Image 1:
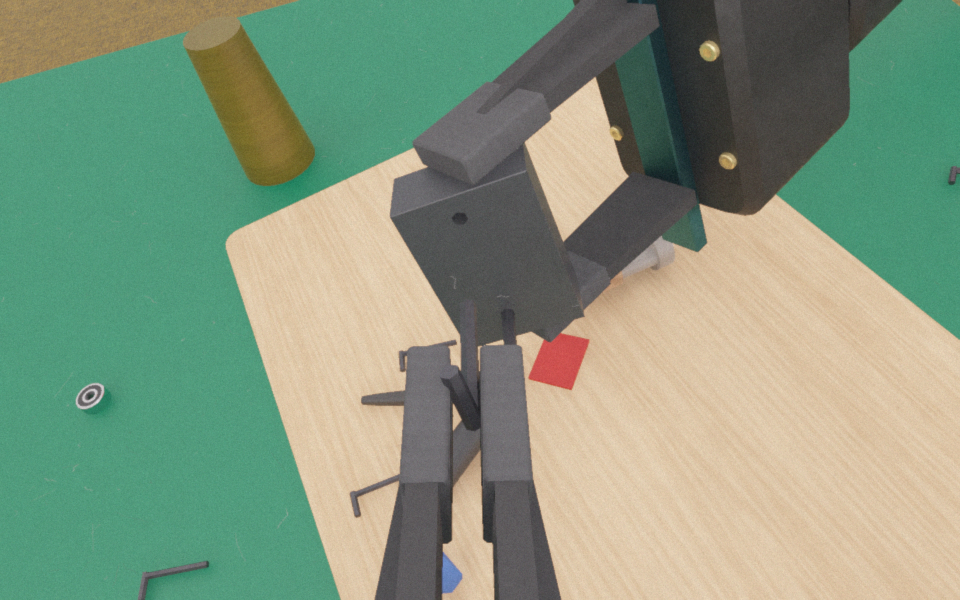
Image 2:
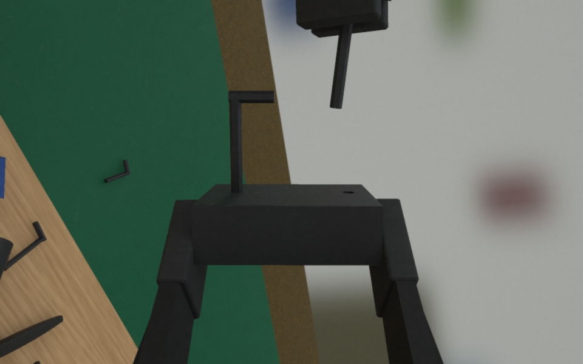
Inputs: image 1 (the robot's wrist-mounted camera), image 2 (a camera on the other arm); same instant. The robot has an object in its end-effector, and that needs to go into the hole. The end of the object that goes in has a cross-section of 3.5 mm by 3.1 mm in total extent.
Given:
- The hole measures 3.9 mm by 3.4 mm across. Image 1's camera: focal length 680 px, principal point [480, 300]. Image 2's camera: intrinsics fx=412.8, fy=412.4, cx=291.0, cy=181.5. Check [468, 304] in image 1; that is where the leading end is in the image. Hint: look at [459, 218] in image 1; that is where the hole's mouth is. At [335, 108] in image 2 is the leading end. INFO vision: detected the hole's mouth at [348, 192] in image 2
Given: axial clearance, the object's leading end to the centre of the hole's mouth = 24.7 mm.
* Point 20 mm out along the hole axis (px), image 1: [460, 275]
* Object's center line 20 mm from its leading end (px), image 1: [469, 369]
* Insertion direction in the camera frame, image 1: [-0.03, -0.69, 0.73]
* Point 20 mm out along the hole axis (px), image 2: [349, 124]
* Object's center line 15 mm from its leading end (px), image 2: [342, 54]
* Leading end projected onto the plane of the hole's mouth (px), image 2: [334, 192]
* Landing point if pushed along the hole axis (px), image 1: [466, 232]
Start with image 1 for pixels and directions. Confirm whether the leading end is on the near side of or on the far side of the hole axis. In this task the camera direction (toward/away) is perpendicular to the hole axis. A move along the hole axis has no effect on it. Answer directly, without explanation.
Far side
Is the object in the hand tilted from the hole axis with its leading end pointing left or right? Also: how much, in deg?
0 degrees
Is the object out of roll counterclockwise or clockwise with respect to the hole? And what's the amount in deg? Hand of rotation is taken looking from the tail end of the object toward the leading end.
Clockwise, 3 degrees
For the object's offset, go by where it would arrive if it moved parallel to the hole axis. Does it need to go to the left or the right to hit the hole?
left
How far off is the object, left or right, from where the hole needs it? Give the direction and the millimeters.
1.6 mm right
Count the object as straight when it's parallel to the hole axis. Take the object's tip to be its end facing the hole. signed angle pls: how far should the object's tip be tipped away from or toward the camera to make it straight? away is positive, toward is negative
-7°
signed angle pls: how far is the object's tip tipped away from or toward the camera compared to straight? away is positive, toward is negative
+7°
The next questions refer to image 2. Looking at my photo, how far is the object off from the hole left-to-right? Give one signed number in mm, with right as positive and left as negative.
-4.2 mm
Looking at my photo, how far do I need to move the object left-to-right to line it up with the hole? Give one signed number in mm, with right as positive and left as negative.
+4.2 mm
